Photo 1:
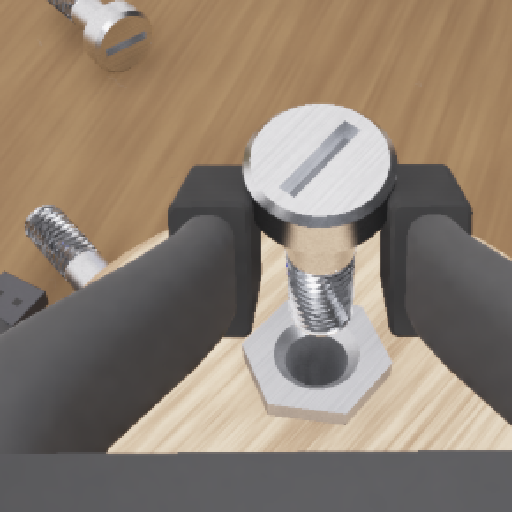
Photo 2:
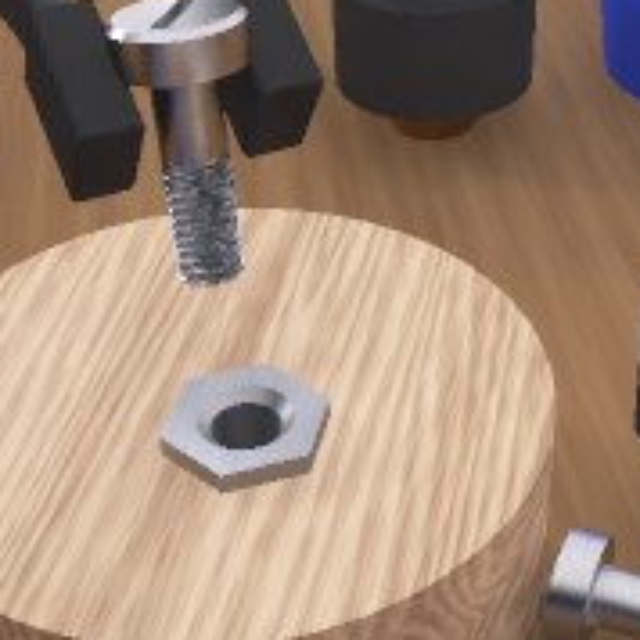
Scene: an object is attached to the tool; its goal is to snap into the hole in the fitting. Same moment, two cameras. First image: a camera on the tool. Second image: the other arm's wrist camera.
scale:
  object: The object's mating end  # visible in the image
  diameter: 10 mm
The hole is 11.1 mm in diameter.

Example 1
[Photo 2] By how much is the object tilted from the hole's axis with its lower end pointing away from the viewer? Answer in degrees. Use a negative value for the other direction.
-9
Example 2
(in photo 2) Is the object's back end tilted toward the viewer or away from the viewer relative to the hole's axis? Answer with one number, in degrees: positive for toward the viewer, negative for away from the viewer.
-9
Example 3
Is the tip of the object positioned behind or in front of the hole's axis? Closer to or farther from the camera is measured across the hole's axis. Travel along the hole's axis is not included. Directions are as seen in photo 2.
behind
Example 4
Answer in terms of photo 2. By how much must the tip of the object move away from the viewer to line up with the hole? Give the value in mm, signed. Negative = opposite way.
-6.8
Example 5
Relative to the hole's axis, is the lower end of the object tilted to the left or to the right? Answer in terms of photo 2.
right
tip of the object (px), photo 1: (320, 309)
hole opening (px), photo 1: (316, 353)
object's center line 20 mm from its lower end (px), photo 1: (320, 239)
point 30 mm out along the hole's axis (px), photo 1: (319, 239)
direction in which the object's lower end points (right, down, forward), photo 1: [-0.01, 0.52, 0.86]
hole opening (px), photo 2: (244, 416)
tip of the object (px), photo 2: (211, 273)
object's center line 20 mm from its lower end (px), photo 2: (193, 142)
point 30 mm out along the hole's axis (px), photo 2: (228, 251)
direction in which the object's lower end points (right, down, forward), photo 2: [0.10, 0.85, 0.52]
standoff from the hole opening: 22.0 mm
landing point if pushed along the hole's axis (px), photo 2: (224, 390)
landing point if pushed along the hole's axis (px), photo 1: (318, 388)
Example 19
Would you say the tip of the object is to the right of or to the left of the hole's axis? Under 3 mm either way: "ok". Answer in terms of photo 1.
ok
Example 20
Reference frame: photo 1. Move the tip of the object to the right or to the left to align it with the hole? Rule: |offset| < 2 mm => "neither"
neither
